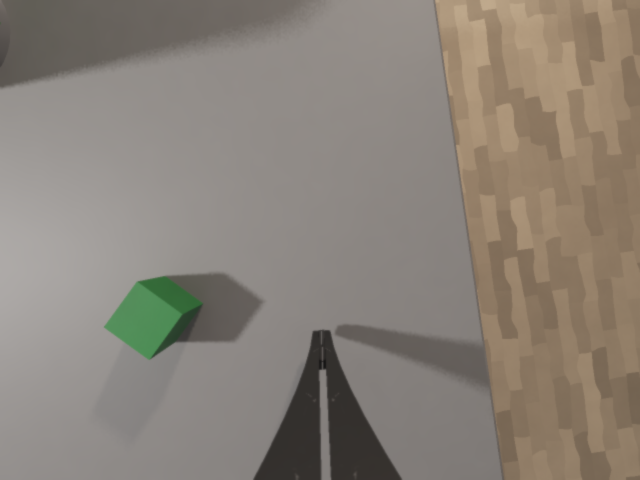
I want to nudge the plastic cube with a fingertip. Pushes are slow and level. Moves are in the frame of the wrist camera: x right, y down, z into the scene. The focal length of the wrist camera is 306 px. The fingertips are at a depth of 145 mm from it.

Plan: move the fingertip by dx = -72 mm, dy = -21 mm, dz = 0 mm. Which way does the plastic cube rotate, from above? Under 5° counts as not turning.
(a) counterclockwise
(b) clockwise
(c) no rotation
a

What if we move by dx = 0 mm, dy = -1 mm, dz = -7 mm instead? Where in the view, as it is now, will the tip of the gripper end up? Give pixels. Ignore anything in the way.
(321, 337)

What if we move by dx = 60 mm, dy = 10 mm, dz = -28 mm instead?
(478, 382)

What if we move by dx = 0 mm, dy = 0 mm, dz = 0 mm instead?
(320, 334)
